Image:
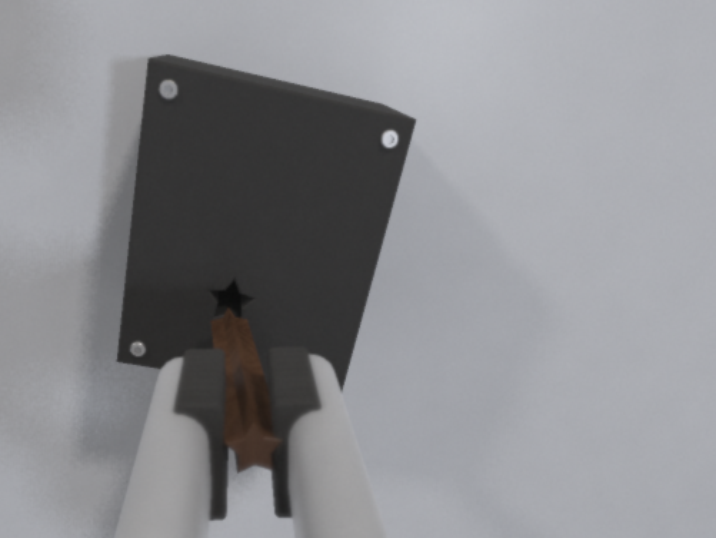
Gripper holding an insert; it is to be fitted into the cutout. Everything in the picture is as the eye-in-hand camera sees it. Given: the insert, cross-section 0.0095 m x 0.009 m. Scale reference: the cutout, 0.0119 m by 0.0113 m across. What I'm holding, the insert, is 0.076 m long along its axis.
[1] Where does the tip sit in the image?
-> (229, 325)
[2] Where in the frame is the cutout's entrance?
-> (230, 302)
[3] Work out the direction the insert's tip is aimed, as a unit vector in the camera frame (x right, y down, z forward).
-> [-0.13, -0.38, 0.92]
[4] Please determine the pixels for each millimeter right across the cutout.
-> 3.7
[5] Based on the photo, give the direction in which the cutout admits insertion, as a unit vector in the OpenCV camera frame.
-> [-0.06, -0.47, 0.88]
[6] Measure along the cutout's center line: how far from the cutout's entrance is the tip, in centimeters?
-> 0.64 cm
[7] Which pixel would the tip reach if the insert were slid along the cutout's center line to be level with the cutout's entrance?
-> (229, 317)
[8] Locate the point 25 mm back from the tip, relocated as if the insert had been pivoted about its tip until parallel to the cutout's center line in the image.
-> (227, 365)
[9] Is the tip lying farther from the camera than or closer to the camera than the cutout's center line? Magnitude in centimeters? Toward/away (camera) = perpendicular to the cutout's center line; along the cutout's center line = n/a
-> 0.42 cm farther
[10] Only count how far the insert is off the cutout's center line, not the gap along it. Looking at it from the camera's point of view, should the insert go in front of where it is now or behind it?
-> front
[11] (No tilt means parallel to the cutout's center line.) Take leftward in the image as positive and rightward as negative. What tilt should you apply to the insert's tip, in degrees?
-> -4°
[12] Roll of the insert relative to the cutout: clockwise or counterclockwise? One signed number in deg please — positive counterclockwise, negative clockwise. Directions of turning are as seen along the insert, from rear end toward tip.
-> 12
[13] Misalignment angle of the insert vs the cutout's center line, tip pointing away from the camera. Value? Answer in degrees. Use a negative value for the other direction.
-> 6
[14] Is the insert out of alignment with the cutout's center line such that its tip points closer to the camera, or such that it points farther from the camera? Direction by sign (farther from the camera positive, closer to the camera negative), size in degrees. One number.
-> 6
